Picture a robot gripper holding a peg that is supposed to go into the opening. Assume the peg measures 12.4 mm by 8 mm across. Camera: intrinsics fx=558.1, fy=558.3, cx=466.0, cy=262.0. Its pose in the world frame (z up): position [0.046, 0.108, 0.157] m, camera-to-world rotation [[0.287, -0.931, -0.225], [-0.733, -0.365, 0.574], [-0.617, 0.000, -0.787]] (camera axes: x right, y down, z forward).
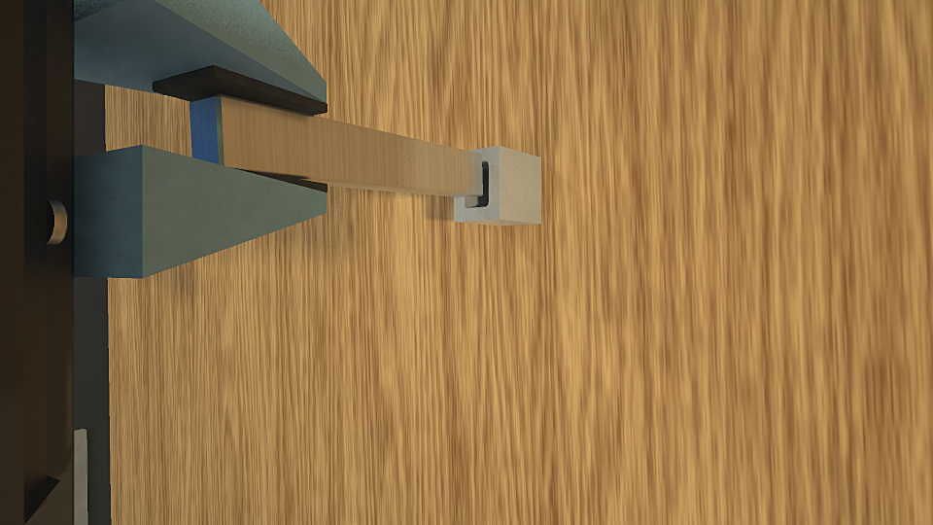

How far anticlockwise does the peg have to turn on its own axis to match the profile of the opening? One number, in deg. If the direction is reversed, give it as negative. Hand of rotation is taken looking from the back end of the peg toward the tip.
0
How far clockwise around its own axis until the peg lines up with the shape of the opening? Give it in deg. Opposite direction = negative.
0
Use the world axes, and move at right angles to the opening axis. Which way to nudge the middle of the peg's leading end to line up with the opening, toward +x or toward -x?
-x
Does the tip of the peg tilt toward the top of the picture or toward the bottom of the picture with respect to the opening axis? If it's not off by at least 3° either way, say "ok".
ok
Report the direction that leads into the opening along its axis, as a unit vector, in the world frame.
[0.00, 0.00, -1.00]
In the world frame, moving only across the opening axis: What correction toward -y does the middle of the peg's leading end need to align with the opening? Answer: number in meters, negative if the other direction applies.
0.0009
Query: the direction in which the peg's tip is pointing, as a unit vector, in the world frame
[0.00, 0.14, -0.99]
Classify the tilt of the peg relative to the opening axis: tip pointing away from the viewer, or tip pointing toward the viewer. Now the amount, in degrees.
8° away
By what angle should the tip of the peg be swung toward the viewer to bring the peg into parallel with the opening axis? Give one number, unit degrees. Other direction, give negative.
8
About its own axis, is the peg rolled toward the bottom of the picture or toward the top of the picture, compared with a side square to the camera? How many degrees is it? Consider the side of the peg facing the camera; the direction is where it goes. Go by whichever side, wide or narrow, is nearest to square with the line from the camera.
12° up
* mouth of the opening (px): (475, 184)
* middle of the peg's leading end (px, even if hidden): (471, 175)
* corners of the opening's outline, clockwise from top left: (464, 164), (488, 161), (488, 206), (464, 208)
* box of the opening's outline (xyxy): [464, 161, 488, 208]
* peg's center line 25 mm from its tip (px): (422, 168)
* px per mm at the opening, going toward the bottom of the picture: 3.4
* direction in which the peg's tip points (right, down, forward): [0.51, -0.05, 0.86]
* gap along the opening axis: 0.0021 m
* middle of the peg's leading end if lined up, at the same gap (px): (471, 184)
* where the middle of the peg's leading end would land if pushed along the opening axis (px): (476, 176)
